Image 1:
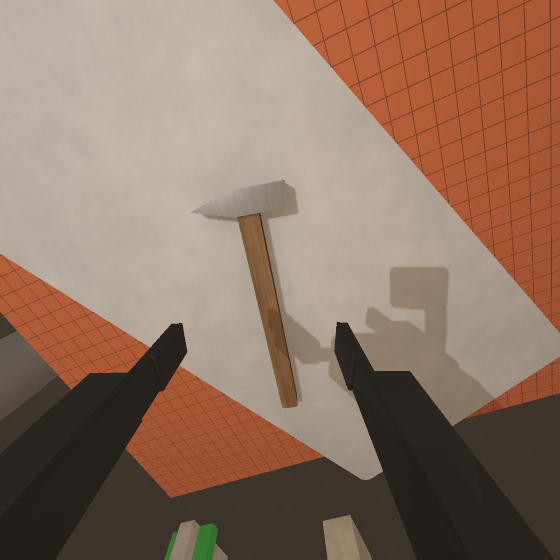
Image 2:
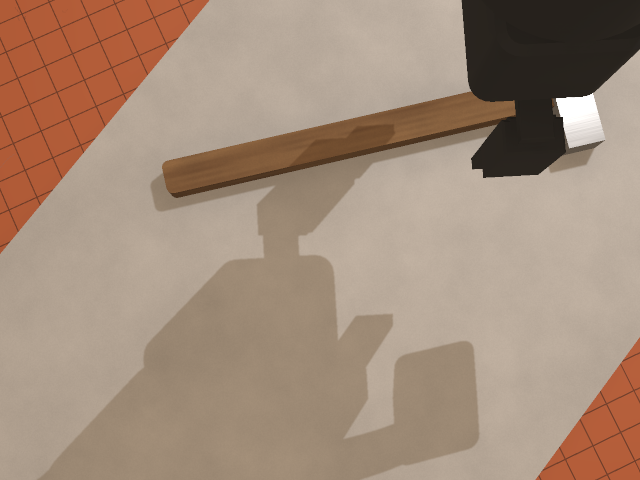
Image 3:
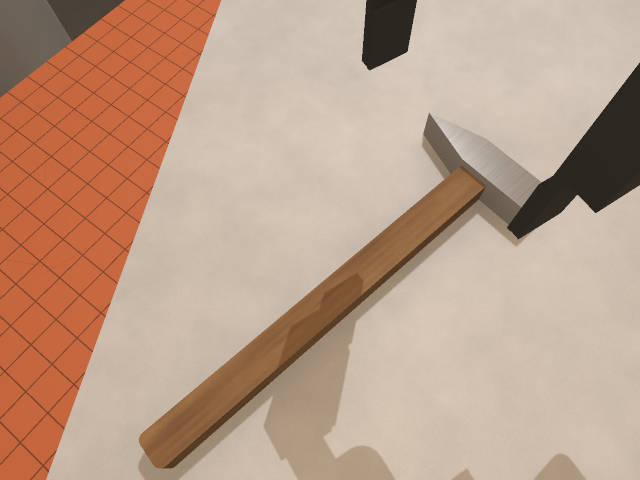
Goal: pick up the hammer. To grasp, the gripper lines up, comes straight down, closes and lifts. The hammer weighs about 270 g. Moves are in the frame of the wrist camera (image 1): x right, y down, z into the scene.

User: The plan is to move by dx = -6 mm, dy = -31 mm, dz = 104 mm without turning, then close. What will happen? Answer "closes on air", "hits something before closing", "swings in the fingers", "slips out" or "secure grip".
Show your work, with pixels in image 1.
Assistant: Open fingertips: [223, 279] and [303, 279]
Their height above the table: 7 mm
Way in: clear.
The fingers overlap it by 9 mm from their tips.
Width at the pads: 22 mm
Once gripped, the pads press on it head-on.
Weight: about 270 g
Center of mass: [253, 223], 55 mm horizontally from the middle of where it's gripped
The pads can hold that.
Answer: secure grip

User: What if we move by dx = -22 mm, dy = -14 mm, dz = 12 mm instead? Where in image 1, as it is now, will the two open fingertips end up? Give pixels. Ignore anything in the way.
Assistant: [156, 308] and [292, 307]

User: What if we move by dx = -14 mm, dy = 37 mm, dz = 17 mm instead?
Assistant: [174, 391] and [304, 390]

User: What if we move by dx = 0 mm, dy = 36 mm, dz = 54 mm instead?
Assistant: [214, 365] and [317, 365]

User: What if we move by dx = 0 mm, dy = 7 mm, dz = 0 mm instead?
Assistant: [185, 350] and [335, 349]
